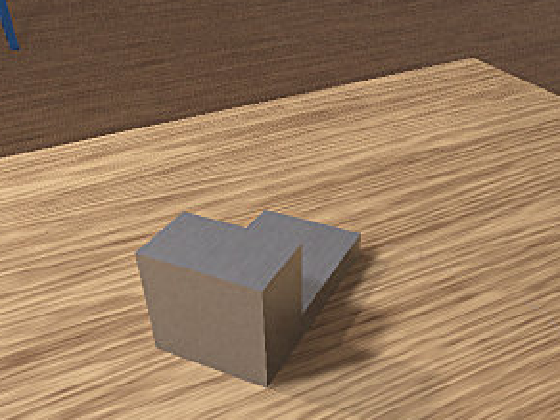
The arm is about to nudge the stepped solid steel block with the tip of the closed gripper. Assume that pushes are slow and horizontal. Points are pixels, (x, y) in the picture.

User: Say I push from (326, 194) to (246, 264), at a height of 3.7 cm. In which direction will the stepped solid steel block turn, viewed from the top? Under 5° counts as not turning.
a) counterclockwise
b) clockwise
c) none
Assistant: b
